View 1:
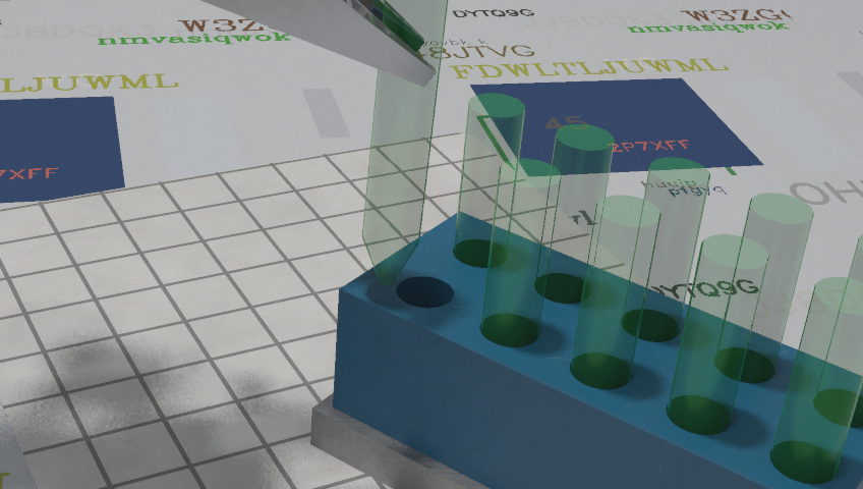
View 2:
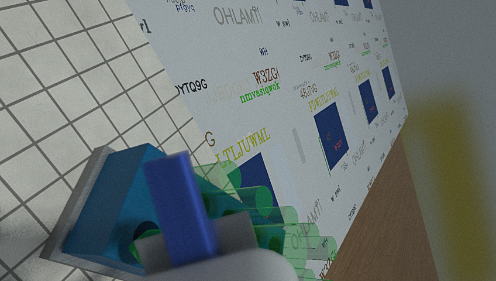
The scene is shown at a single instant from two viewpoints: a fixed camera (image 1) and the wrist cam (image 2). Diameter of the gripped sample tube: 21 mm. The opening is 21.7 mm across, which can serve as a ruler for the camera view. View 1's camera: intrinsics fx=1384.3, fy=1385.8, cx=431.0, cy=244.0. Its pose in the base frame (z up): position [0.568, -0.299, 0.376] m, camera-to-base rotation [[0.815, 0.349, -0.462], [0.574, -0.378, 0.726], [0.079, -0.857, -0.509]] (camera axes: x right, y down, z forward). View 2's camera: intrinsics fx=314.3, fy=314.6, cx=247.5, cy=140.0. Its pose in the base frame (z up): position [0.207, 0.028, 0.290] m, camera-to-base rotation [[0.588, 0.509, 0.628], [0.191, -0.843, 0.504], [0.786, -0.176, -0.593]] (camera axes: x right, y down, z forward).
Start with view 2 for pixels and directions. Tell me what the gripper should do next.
Move the gripped sample tube 6.7 mm up in the image and 13.2 mm away from the camera. Then slide it straight in.
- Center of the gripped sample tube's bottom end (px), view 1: (386, 281)
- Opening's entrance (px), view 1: (425, 291)
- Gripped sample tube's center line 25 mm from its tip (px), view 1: (392, 222)
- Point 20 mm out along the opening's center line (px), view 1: (429, 245)
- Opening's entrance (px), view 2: (147, 237)
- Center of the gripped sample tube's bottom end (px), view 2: (132, 247)
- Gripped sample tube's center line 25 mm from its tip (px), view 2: (157, 248)
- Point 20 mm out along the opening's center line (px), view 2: (166, 237)
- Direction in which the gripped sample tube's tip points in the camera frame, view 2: [-0.80, 0.19, 0.57]
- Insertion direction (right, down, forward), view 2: [-0.79, 0.18, 0.59]
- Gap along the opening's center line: 4.5 mm
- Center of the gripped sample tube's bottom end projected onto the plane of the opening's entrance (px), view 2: (128, 247)
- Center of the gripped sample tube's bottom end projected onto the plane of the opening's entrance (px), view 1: (385, 291)
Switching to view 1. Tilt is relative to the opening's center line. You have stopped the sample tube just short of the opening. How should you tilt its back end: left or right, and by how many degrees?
Left, 2°
